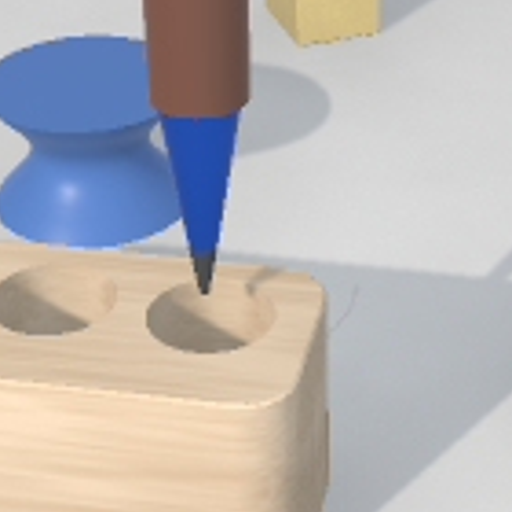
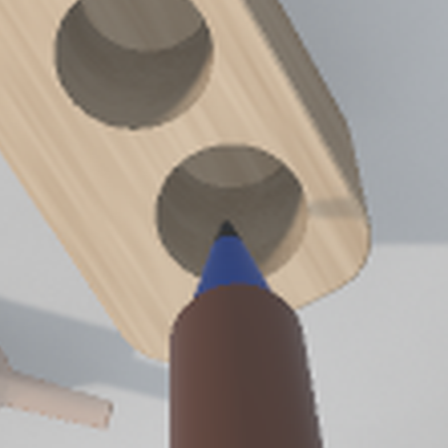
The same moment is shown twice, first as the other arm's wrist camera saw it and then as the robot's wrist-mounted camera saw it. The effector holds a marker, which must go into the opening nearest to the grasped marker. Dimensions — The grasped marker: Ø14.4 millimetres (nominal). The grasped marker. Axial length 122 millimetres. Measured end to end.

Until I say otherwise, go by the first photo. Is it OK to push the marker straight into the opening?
Yes. It's lined up and straight, so guide it straight in.
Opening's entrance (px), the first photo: (210, 314)
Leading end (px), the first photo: (204, 292)
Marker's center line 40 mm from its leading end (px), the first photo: (197, 42)
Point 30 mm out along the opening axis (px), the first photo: (202, 137)
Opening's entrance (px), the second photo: (231, 215)
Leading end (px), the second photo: (226, 226)
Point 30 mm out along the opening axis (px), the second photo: (232, 324)
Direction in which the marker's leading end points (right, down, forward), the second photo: [-0.05, -0.57, 0.82]
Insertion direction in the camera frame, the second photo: [-0.01, -0.57, 0.82]
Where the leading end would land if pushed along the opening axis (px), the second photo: (226, 212)
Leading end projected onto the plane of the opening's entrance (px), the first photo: (205, 316)
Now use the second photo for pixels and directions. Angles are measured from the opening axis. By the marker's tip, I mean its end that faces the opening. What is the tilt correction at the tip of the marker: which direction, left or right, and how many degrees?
Right, 2°
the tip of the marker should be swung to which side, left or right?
right
